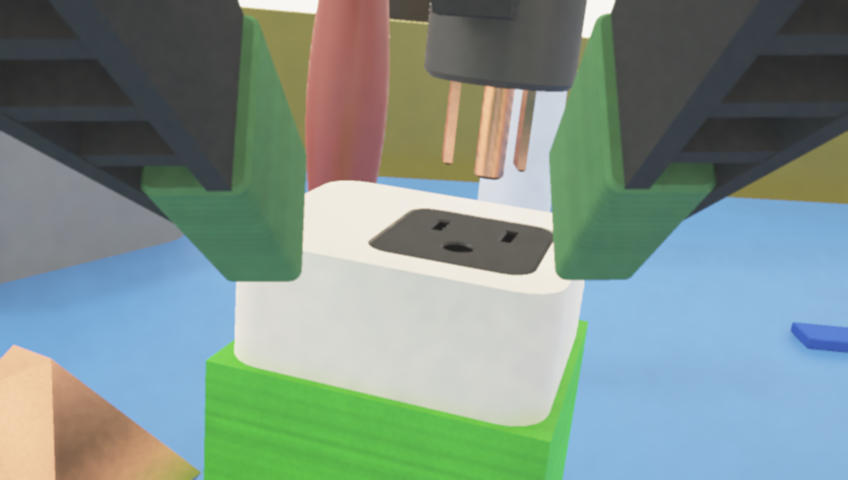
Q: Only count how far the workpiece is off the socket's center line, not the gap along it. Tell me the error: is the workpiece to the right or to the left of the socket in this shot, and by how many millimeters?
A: To the right, 1.8 millimeters

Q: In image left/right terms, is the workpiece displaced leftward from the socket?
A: No

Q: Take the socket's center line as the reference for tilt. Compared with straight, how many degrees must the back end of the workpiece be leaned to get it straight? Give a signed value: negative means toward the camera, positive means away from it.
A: -2.1°

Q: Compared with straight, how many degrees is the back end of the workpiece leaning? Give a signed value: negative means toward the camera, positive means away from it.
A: +2.1°

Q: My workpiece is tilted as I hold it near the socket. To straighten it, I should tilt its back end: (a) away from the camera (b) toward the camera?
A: b
